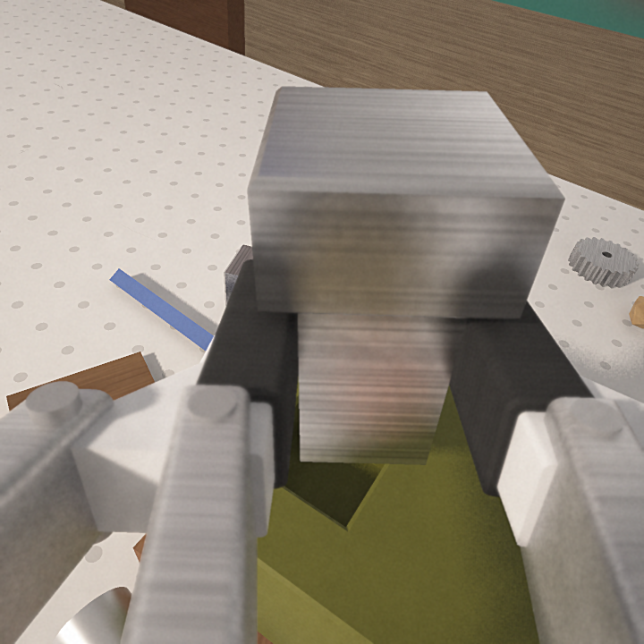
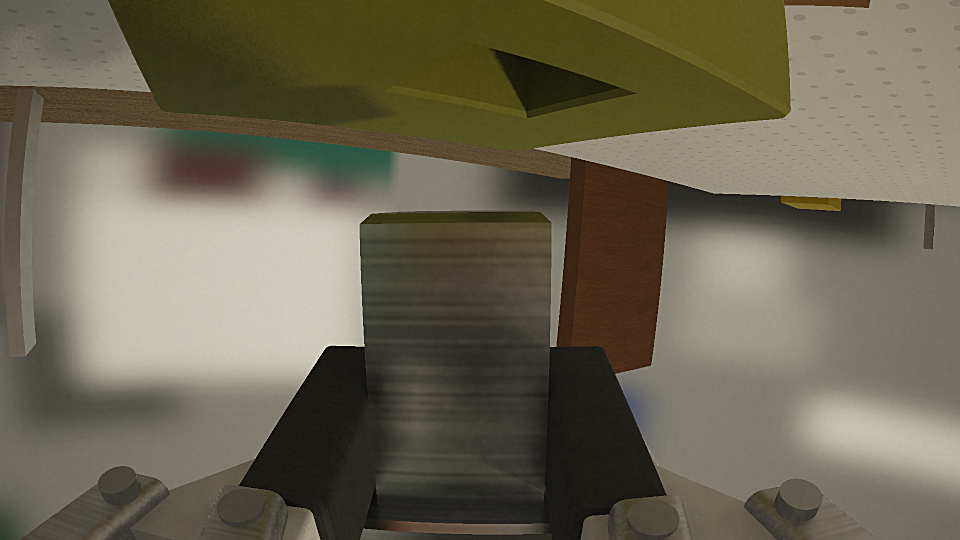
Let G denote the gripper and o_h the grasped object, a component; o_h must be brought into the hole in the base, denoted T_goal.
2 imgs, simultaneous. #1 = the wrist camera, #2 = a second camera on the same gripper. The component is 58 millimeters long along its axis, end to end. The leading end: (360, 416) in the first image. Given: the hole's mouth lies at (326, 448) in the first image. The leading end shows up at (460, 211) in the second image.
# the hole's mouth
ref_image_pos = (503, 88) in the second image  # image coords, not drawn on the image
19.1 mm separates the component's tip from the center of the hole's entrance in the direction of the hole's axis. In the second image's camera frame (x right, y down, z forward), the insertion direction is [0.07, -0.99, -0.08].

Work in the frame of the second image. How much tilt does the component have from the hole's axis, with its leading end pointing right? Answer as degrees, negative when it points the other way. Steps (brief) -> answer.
Leading end at (460, 211)
50 mm back along its center line: (465, 521)
If it were straight, that would be at (441, 527)
The difference has a component of 23.8 px right
At about 6.14 px/mm, that's 23.8 / 6.14 = 3.9 mm
Its tail end leans asin(3.9 / 50) = 4° that way, so its leading end points left
Final answer: -4
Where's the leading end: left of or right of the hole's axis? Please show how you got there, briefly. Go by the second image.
Leading end at (460, 211), hole at (503, 88)
Gap along the axis ≈ 19.1 mm
Pushed straight in, it lands at (470, 79)
Its miss has a component of 34.0 px left
Scale that way ≈ 6.85 px/mm
Offset = 34.0 / 6.85 = 5.0 mm
Final answer: Left
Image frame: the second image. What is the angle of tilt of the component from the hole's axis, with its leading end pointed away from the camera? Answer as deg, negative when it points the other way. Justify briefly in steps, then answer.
Leading end at (460, 211)
50 mm back along its center line: (465, 521)
If it were straight, that would be at (441, 527)
The difference has a component of 7.2 px away from the camera
At about 3.26 px/mm, that's 7.2 / 3.26 = 2.2 mm
Its tail end leans asin(2.2 / 50) = 3° that way, so its leading end points towards the camera
Final answer: -3
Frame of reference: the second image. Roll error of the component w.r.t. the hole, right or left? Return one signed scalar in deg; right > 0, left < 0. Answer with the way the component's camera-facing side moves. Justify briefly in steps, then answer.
Across its leading end, its midline runs from (388, 212) to (533, 211)
Matched to the hole, that would run from (391, 212) to (521, 210)
So it's rolled about 31° left
Final answer: -31
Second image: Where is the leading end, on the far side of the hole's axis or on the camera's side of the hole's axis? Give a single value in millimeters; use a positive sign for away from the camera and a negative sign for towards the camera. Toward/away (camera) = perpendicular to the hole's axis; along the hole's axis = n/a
-4.0
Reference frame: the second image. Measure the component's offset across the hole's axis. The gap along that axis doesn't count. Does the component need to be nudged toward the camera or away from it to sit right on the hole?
Away from it
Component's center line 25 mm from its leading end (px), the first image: (370, 323)
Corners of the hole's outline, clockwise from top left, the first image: (311, 386), (400, 437), (346, 525), (247, 459)
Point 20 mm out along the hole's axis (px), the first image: (336, 395)
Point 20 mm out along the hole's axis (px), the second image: (494, 220)
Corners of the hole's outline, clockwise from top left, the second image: (392, 91), (468, 45), (627, 92), (525, 116)
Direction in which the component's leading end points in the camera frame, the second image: [-0.01, -0.99, -0.13]
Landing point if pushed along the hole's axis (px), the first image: (347, 465)
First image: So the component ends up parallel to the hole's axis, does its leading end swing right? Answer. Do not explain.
No
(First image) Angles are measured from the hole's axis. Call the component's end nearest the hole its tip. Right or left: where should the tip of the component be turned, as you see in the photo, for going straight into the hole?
left
